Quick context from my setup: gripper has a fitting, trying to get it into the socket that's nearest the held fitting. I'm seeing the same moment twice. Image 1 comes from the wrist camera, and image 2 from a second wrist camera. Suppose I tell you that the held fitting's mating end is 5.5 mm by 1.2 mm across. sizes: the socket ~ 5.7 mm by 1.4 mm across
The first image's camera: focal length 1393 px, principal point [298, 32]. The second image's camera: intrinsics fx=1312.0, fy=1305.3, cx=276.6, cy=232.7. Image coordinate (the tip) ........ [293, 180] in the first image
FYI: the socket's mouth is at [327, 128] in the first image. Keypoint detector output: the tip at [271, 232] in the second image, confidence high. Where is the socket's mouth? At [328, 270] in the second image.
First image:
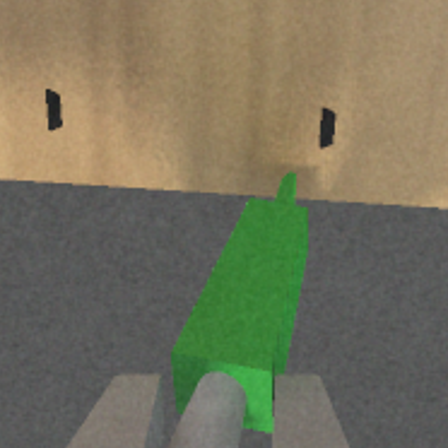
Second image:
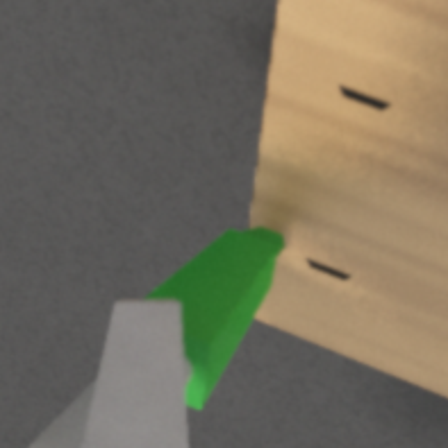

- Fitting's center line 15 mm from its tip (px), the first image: [255, 295]
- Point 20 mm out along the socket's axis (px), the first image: [321, 284]
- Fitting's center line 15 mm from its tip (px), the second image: [214, 301]
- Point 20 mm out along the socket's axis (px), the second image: [258, 396]
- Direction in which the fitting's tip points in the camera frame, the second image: [0.41, -0.50, 0.76]
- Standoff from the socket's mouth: 0 mm
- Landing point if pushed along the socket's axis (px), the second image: [272, 230]
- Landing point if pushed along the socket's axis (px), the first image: [293, 179]
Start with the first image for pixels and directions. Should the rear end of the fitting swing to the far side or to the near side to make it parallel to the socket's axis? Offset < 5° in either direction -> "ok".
ok
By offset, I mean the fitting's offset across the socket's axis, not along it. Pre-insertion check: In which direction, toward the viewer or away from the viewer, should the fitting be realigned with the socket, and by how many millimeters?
Toward the viewer, 7 mm
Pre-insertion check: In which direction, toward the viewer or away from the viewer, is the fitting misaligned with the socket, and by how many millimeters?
Away from the viewer, 7 mm
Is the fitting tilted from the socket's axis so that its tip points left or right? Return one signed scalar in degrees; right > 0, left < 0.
11
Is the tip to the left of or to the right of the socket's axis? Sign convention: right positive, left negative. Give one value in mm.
-3
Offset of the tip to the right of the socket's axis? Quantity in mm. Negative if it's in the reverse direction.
-3
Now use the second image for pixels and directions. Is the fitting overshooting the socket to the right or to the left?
left
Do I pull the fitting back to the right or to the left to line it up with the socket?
right
